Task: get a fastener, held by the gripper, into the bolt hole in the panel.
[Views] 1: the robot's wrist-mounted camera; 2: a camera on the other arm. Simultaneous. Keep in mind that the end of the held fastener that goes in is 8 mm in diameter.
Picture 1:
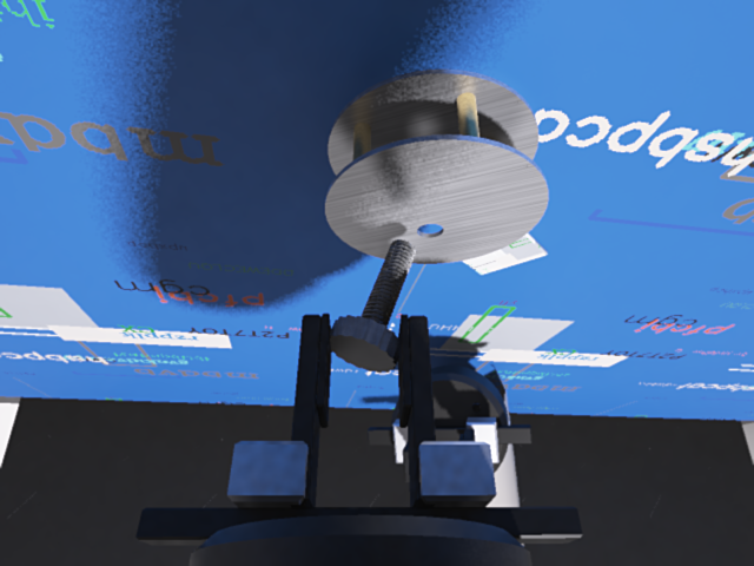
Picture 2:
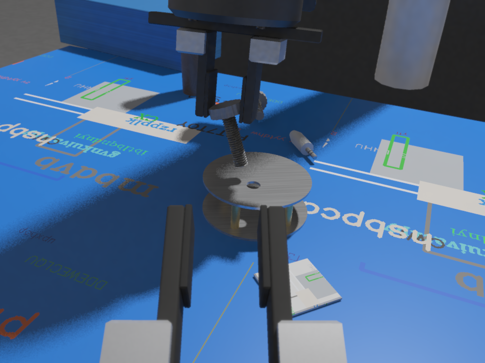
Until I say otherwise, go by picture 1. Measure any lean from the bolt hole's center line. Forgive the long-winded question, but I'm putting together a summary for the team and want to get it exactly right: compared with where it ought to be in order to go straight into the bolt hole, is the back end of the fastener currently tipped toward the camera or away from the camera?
Toward

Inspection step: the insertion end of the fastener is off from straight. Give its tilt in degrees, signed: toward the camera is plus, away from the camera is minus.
-8.7°

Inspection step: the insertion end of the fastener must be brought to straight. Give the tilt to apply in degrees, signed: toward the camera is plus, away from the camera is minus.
8.7°

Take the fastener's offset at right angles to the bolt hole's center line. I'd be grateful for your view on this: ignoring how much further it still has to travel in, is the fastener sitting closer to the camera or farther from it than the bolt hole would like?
closer

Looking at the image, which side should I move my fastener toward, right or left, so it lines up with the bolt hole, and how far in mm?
Right, 8 mm

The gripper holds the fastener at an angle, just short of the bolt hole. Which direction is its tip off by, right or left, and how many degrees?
Right, 18.9 degrees

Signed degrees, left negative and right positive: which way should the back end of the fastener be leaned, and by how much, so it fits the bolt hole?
+18.9°

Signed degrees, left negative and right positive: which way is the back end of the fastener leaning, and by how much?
-18.9°
